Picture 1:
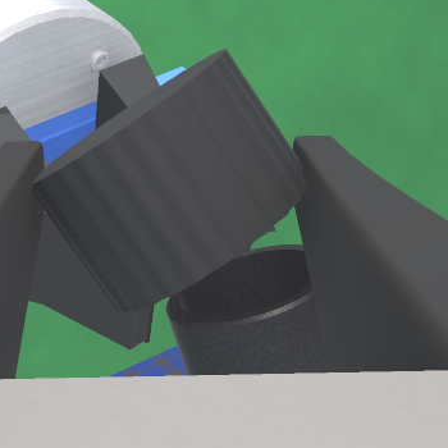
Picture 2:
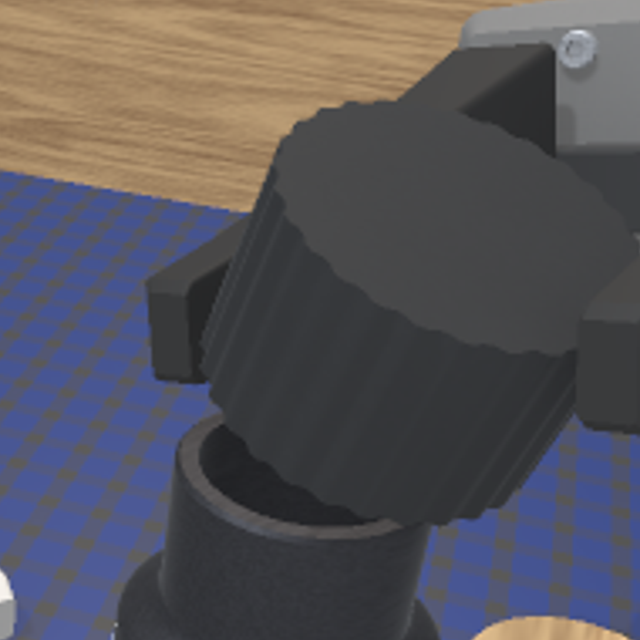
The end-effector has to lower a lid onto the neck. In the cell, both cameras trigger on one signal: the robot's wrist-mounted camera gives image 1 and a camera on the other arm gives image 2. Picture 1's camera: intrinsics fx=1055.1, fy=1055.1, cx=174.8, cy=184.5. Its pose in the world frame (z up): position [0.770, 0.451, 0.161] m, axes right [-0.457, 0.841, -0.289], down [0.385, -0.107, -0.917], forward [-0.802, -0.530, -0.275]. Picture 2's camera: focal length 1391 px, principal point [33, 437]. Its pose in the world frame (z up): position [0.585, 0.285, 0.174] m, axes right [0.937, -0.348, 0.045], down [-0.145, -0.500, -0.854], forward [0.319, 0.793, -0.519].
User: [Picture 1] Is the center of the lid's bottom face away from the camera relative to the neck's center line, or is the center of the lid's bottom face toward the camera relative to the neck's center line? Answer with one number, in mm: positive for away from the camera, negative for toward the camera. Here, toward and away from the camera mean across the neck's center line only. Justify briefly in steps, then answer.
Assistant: Picture 1: bottom at [211, 241], neck at [249, 281]
Picture 2: bottom at [367, 389], neck at [306, 465]
Let g be the gap along the axis, d the offset away from picture 1's camera, and s the offset to the right in picture 1
s ≈ -3.5 mm
In picture 1 it looks 6.7 mm out along the axis: 0.93 g + 0.38 d = 6.7
In picture 2 it looks 7.9 mm out along the axis: 0.86 g - 0.48 d + 0.2 s = 7.9
Solving: g = 8.4 mm, d = -2.9 mm
Final answer: -2.9
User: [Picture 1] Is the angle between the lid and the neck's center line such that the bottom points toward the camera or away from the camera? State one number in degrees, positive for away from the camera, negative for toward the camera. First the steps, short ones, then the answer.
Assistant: If it were straight, the lid would be seen about 71° from end-on
It's seen about 78° from end-on
Its top leans 78 - 71 = 7° away from the camera, so its bottom points toward the camera
Final answer: -7
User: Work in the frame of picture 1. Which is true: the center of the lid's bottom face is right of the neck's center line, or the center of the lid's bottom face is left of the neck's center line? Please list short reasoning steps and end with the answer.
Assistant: Bottom at [211, 241], neck at [249, 281]
Gap along the axis ≈ 8.4 mm
Pushed straight on, it lands at [228, 296]
Its miss has a component of 24.9 px left
Scale that way ≈ 7.17 px/mm
Offset = 24.9 / 7.17 = 3.5 mm
Final answer: Left
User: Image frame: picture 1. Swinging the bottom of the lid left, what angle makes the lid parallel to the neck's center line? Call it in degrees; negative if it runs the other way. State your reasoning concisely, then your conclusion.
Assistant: Bottom at [211, 241]
20 mm back along its center line: [128, 119]
If it were straight, that would be at [168, 103]
The difference has a component of 43.9 px left
At about 7.56 px/mm, that's 43.9 / 7.56 = 5.8 mm
Its top leans asin(5.8 / 20) = 17° that way, so its bottom points right
Final answer: 17
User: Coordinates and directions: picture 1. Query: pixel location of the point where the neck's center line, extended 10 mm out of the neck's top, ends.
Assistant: [230, 216]
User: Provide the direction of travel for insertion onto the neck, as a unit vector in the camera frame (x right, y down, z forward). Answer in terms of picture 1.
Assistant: [0.29, 0.92, 0.27]
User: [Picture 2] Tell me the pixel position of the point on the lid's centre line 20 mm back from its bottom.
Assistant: [459, 221]
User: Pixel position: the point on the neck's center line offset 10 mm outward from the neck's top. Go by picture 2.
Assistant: [322, 373]
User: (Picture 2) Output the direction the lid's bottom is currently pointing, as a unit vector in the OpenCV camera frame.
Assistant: [-0.20, 0.66, 0.72]
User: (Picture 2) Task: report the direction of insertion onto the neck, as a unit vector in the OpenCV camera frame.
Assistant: [-0.04, 0.85, 0.52]
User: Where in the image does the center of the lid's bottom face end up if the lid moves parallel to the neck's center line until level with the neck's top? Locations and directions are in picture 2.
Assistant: [352, 466]
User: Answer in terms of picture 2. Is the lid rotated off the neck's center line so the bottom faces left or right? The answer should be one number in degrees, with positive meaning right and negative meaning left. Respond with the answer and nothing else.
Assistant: -13
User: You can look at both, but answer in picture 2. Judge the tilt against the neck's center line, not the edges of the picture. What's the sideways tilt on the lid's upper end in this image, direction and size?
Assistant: Right, 13°
